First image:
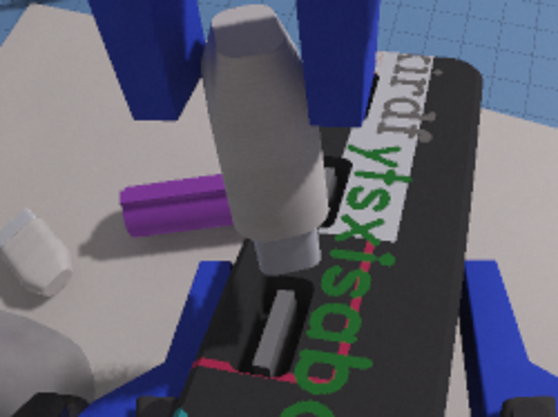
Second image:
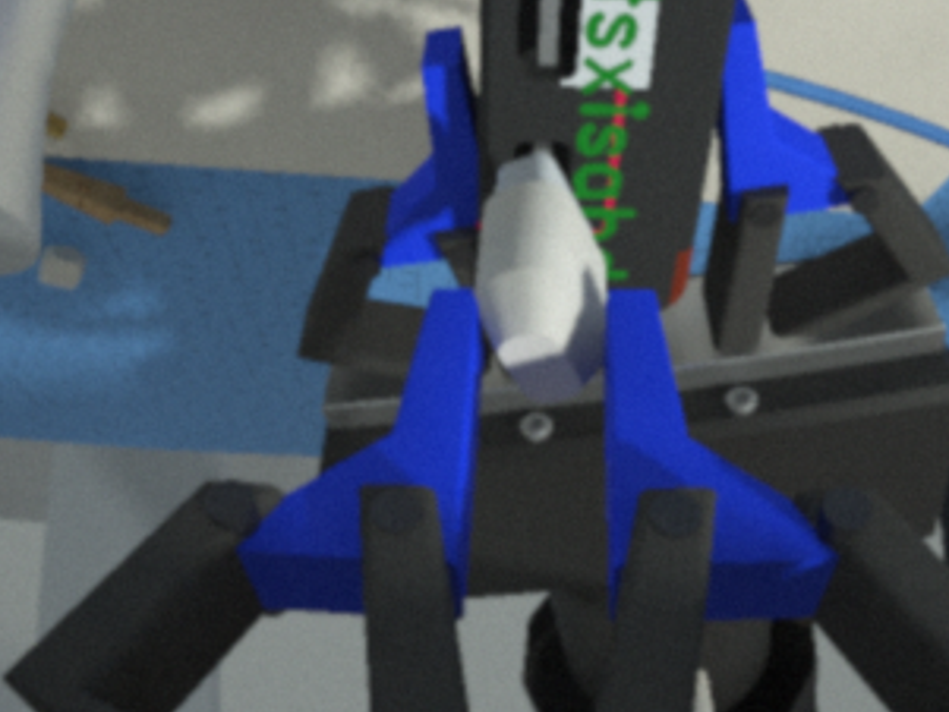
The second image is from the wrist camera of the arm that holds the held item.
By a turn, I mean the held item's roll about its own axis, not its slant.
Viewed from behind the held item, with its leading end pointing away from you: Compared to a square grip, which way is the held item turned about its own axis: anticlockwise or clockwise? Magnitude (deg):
anticlockwise, 23 degrees
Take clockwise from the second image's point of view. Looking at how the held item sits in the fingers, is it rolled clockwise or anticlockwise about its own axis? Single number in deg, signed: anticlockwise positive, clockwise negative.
23
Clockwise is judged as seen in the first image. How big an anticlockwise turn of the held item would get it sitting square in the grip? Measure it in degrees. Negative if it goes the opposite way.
-23
